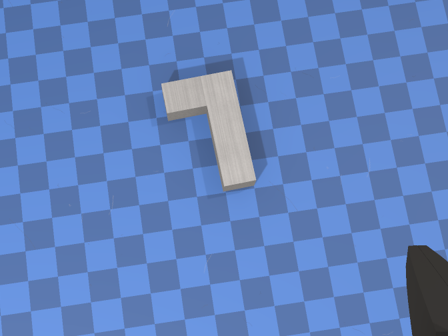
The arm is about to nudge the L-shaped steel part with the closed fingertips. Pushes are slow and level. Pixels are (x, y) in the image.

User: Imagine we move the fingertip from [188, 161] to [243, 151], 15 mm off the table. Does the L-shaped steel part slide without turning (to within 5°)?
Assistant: No
